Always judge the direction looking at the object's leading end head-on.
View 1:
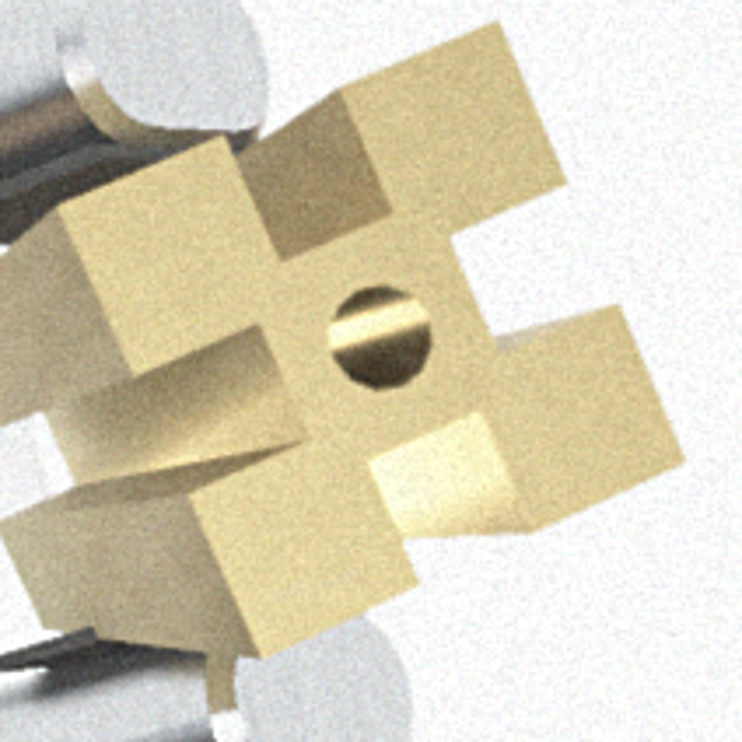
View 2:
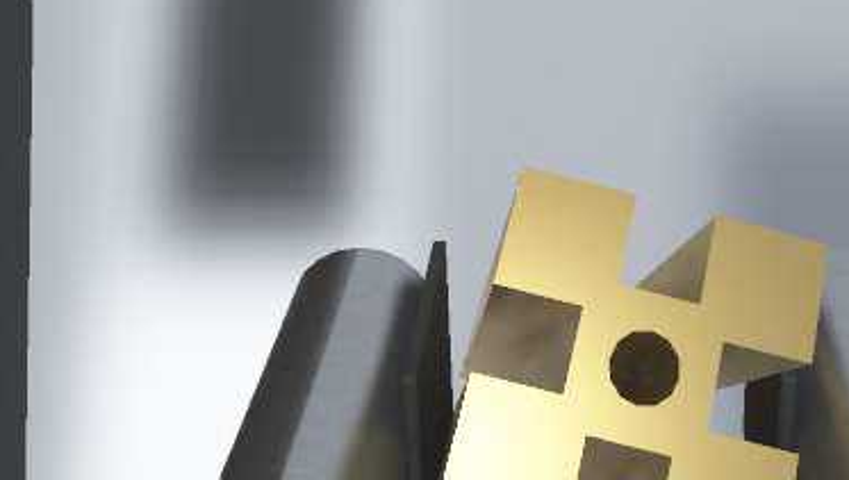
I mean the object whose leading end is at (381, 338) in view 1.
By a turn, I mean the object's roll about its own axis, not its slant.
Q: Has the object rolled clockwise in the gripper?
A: No
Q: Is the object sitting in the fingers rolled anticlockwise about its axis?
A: Yes
